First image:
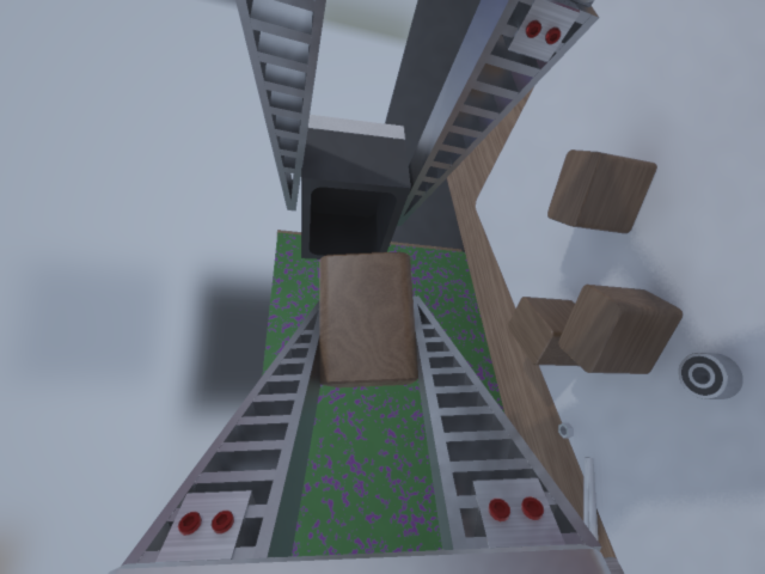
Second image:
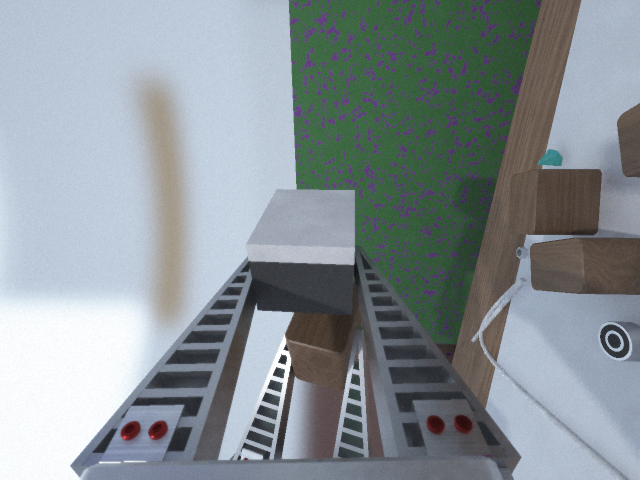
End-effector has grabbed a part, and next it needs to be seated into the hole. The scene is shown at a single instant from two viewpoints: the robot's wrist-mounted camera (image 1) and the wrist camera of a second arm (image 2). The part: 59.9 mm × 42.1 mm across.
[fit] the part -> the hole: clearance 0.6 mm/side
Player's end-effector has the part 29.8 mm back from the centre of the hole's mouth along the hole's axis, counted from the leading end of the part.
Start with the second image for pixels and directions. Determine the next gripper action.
Tilt the part's back end 2° to the left and 10° nearer to the camera, pivoting on its leading end. Roll it 13° clockwise, as seen from its back end. Shift the part 9.1 mm to the left and 1.8 mm further from the camera. Then slide it straight in.
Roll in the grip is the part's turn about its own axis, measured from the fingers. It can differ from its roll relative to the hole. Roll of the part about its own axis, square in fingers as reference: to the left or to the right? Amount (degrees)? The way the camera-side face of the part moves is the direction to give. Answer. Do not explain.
0°
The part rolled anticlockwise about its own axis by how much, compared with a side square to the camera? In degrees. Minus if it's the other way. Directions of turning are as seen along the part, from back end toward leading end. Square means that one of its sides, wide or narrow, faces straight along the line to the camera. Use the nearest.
+21
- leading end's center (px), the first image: (367, 273)
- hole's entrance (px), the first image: (349, 227)
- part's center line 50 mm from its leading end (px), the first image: (371, 370)
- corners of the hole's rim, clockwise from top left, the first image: (311, 185), (399, 193), (377, 258), (308, 254)
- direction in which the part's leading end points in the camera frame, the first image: [-0.04, -0.96, 0.27]
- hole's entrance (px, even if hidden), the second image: (311, 273)
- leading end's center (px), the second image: (326, 309)
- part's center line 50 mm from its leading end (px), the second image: (329, 345)
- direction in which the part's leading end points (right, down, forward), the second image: [-0.06, -0.73, -0.68]
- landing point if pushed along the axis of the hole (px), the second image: (325, 275)
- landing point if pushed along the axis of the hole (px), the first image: (365, 227)
